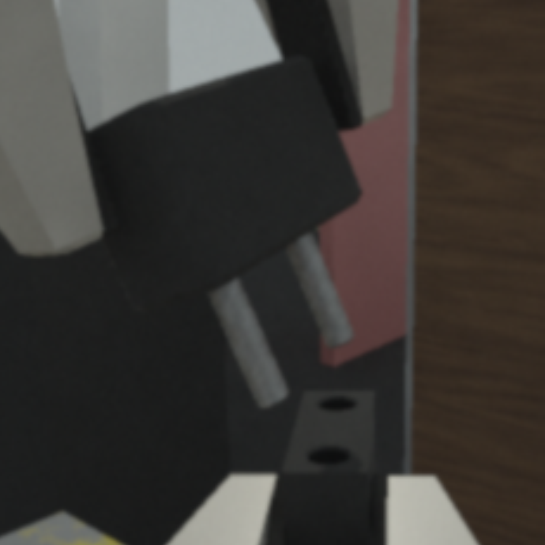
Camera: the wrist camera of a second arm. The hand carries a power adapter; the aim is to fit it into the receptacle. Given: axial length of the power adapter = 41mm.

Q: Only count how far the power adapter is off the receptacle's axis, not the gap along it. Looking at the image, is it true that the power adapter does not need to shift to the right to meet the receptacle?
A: No
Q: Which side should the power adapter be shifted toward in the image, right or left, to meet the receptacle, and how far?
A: Right, 3.0 mm
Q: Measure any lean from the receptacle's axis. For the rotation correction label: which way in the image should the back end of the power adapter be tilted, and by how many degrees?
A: Right, 21°
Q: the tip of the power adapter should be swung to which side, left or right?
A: left
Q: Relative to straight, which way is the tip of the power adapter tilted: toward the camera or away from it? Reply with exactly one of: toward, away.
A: toward
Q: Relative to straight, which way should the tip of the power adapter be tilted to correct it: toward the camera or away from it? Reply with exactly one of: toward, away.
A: away
